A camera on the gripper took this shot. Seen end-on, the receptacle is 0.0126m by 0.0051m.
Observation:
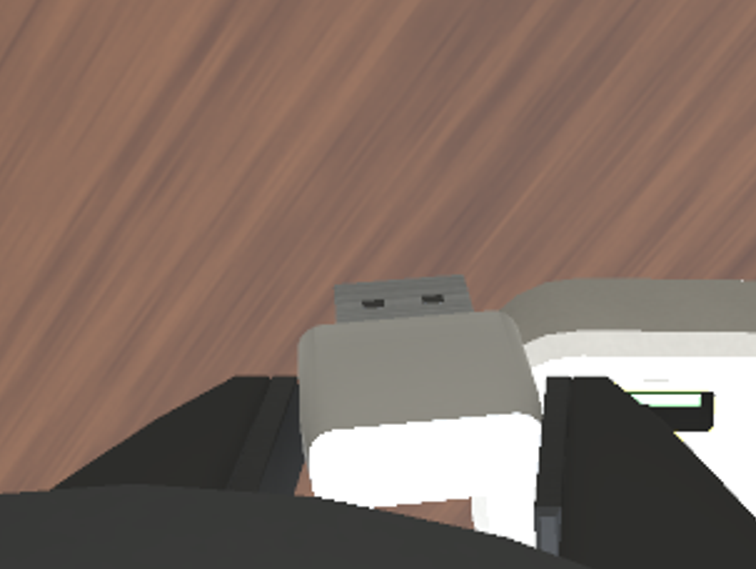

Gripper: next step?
Tilt the held plug's rear end 8° left and 7° away from the camera, pivoting on its tip. Shift the held plug 25 mm right and 18 mm away from the camera. Then push it straight in.
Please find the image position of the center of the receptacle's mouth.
[655, 410]
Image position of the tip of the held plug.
[400, 300]
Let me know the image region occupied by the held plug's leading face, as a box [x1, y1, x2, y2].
[333, 273, 466, 328]
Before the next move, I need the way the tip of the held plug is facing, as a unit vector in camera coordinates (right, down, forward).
[-0.19, -0.48, 0.86]
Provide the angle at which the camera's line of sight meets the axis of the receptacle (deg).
33°
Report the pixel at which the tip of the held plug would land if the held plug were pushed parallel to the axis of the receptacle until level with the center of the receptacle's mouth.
[408, 252]
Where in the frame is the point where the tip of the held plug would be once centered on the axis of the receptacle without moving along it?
[660, 463]
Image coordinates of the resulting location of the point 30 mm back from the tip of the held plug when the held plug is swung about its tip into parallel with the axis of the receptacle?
[371, 488]
